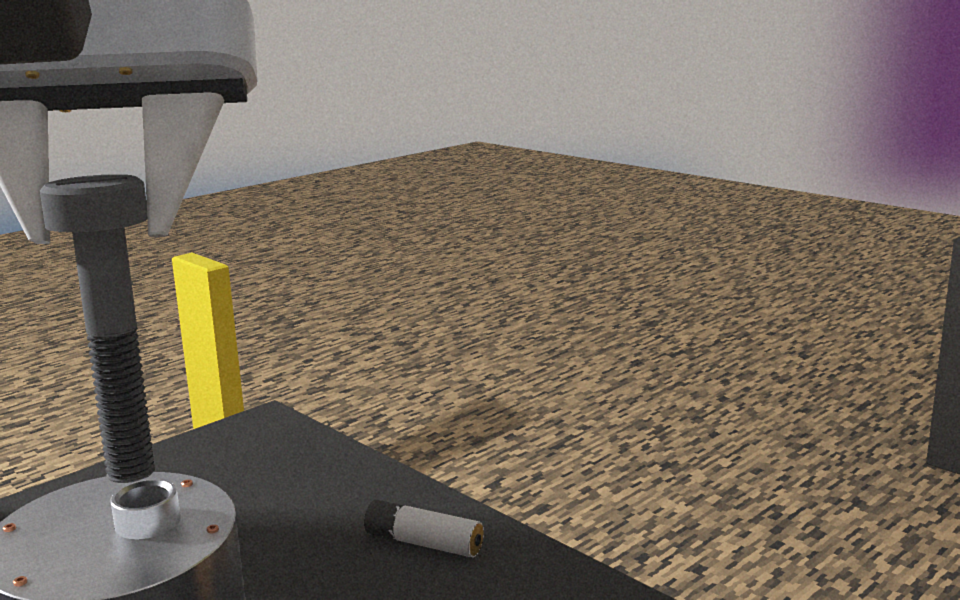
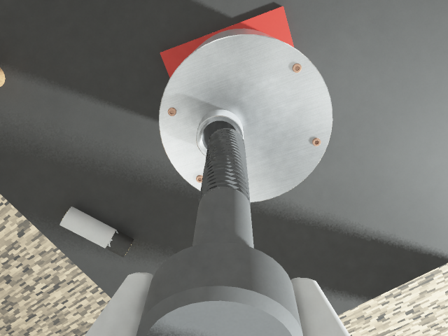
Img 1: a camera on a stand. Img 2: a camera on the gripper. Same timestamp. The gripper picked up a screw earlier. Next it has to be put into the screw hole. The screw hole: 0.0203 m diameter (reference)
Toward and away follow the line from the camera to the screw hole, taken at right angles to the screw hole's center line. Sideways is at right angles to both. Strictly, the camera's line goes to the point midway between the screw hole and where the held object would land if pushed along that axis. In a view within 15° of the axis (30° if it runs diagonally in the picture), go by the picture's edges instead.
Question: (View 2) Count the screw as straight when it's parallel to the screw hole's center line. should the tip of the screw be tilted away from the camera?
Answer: yes
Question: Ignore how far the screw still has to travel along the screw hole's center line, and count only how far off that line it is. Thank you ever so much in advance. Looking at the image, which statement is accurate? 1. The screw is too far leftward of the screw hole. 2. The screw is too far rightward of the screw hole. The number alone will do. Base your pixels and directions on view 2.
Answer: 2
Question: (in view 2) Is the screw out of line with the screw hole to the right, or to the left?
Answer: right
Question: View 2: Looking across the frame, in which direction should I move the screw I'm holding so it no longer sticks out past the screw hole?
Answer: To the left.
